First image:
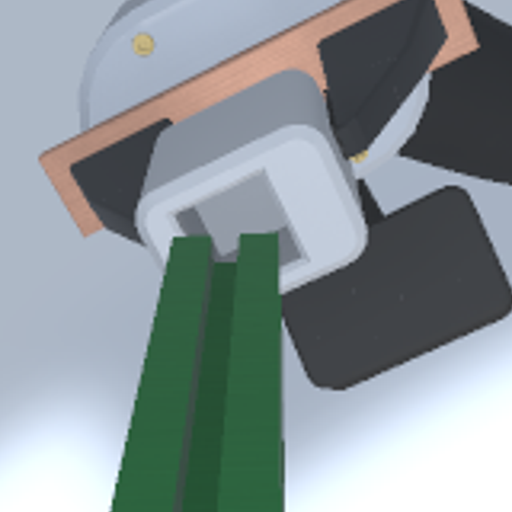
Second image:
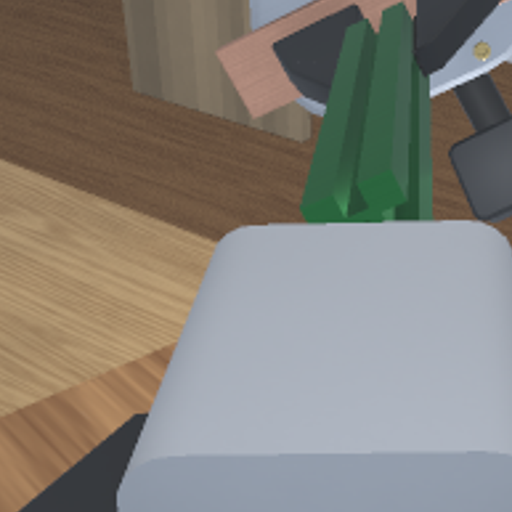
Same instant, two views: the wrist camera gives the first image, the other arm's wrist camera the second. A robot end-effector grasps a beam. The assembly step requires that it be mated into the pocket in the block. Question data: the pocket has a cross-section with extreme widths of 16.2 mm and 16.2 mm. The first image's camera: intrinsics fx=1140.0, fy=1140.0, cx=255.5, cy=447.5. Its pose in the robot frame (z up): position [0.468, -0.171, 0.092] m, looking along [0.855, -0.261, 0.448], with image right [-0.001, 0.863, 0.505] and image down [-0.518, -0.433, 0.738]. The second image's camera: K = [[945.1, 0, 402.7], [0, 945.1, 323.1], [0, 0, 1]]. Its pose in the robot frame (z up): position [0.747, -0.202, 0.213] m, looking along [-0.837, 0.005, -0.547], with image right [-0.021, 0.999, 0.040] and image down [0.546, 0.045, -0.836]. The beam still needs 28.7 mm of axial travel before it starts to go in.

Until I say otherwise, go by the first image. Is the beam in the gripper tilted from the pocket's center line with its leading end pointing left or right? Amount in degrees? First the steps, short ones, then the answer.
Leading end at [228, 284]
50 mm back along its center line: [212, 460]
If it were straight, that would be at [216, 465]
The difference has a component of 5.0 px left
At about 9.38 px/mm, that's 5.0 / 9.38 = 0.5 mm
Its rear end leans asin(0.5 / 50) = 1° that way, so its leading end points right
=> right, 1°
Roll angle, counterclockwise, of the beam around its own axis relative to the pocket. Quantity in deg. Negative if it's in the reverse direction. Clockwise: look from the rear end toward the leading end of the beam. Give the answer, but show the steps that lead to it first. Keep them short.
Across its leading end, its midline runs from [177, 286] to [280, 282]
Matched to the pocket, that would run from [182, 305] to [275, 262]
So it's rolled about 23° clockwise
=> -23
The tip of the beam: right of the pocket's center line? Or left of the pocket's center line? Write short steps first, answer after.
Leading end at [228, 284], pocket at [238, 238]
Gap along the axis ≈ 28.7 mm
Pushed straight in, it lands at [233, 217]
Its miss has a component of 6.7 px left
Scale that way ≈ 5.99 px/mm
Offset = 6.7 / 5.99 = 1.1 mm
=> left
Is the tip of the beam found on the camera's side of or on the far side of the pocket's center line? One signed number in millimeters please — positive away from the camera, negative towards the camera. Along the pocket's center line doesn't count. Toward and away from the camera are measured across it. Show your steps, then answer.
The first image: leading end at [228, 284], pocket at [238, 238]
The second image: leading end at [367, 231], pocket at [346, 312]
Let g be the gap along the axis, d the offset away from the first image's camera, and s the offset to the right in the first image
s ≈ -1.1 mm
In the first image it looks 6.6 mm out along the axis: 0.35 g + 0.94 d + 0.01 s = 6.6
In the second image it looks 12.3 mm out along the axis: 0.53 g + 0.65 d + 0.54 s = 12.3
Solving: g = 28.9 mm, d = -3.7 mm
=> -3.7
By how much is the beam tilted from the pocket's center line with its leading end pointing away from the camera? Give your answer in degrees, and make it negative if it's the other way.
1
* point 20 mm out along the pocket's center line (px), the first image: [236, 284]
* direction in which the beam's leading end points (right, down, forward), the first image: [0.01, -0.50, 0.87]
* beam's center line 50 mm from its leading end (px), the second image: [380, 118]
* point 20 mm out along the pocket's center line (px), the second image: [356, 236]
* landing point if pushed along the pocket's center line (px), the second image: [355, 337]
